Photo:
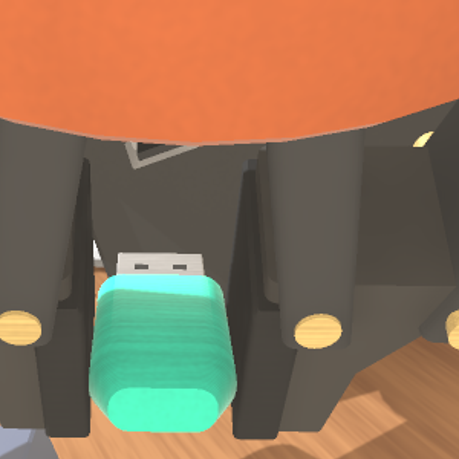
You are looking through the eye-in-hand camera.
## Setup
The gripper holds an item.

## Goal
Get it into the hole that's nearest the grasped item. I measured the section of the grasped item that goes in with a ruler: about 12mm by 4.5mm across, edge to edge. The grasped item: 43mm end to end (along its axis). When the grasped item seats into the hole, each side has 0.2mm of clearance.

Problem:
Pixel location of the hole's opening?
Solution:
(162,144)

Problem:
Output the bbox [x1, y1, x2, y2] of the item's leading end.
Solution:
[118, 252, 202, 283]

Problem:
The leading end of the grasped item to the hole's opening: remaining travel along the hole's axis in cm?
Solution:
4.01 cm

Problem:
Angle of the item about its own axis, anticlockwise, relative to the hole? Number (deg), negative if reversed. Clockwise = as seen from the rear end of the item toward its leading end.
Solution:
-20

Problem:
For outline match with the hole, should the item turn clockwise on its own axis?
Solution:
no

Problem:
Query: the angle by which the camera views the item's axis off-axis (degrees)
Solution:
20 deg

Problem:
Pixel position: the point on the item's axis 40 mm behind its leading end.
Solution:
(162,397)

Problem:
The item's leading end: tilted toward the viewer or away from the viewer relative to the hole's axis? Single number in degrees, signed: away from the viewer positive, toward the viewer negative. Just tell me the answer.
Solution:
1

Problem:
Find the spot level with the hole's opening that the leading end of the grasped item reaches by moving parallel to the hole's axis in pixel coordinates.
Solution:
(156,181)

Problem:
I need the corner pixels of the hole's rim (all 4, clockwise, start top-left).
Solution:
(124,142), (192,118), (200,146), (133,169)

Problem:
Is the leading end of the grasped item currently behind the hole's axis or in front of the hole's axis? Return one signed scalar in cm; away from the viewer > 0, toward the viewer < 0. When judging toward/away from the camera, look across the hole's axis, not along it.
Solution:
0.63

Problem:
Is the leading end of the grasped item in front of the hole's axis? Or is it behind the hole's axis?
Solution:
behind
